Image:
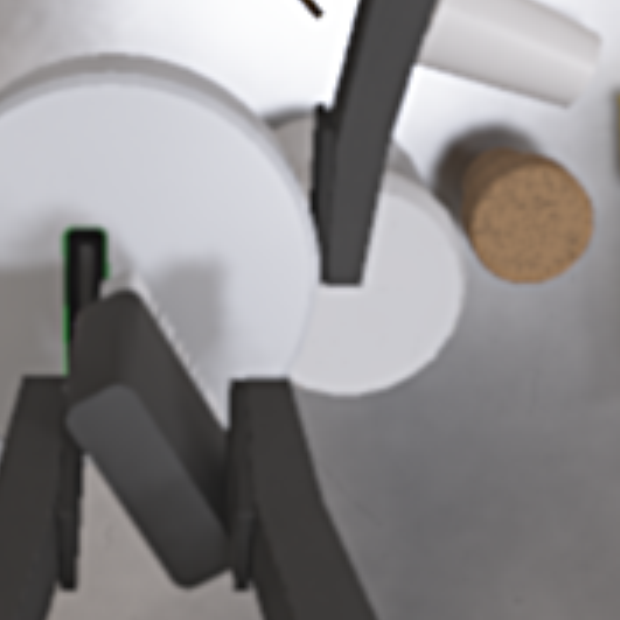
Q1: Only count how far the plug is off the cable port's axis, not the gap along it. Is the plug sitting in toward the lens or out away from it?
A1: out
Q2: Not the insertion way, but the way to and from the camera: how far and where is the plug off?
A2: 2.0 mm too far from the camera
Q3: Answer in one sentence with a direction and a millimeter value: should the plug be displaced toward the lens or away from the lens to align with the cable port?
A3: It should be displaced 2.0 mm toward the lens.
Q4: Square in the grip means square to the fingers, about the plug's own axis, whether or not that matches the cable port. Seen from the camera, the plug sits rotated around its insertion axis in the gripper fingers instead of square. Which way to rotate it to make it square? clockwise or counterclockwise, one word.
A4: clockwise
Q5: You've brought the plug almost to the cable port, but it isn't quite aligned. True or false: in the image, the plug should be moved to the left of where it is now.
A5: True
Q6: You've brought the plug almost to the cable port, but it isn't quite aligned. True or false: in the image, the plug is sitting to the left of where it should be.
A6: False
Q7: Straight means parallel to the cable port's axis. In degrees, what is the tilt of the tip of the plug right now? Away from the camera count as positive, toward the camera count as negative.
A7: -3°
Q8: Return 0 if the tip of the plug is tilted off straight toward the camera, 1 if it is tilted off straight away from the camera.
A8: 0
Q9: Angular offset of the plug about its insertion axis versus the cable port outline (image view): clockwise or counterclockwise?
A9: counterclockwise
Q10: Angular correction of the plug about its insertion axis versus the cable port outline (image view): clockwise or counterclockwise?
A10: clockwise
